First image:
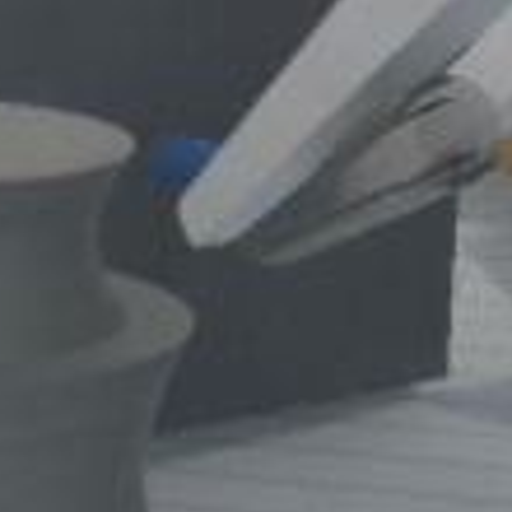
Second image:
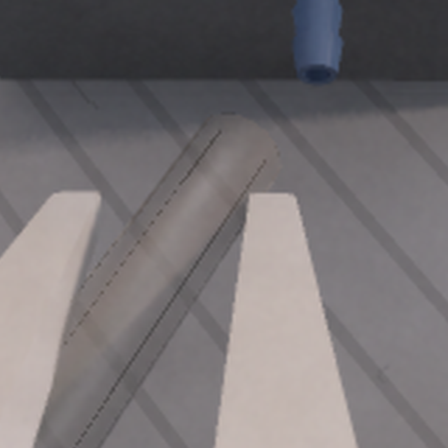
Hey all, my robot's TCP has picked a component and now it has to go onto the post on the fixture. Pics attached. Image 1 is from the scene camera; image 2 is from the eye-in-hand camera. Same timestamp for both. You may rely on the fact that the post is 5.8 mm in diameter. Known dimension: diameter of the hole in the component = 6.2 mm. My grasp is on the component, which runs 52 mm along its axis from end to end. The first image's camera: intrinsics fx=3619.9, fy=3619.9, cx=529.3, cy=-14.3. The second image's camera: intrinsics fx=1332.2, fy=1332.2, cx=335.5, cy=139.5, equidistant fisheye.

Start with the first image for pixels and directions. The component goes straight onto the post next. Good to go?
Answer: No. Tilt the component's tail end 13° down in the image and 28° away from the camera, pivoting on its leading end. Shift the component 2.9 mm up in the image and 7.9 mm away from the camera. Then guide it straight on.
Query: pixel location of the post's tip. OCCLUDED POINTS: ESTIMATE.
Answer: (274, 188)
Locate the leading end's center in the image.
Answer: (272, 217)
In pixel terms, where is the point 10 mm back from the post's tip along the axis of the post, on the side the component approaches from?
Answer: (338, 206)
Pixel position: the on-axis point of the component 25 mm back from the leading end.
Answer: (352, 178)
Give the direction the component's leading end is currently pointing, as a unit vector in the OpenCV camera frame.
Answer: [-0.37, 0.20, 0.91]
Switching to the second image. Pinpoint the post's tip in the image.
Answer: (317, 74)
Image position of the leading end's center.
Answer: (240, 149)
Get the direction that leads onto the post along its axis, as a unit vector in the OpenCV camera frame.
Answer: [0.00, -0.88, 0.48]
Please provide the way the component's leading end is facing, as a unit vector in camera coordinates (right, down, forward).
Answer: [0.36, -0.58, 0.73]
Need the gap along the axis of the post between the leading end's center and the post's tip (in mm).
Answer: 9.5
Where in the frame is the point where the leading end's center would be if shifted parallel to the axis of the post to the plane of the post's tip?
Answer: (242, 75)
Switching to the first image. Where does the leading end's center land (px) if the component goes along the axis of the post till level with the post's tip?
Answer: (212, 199)
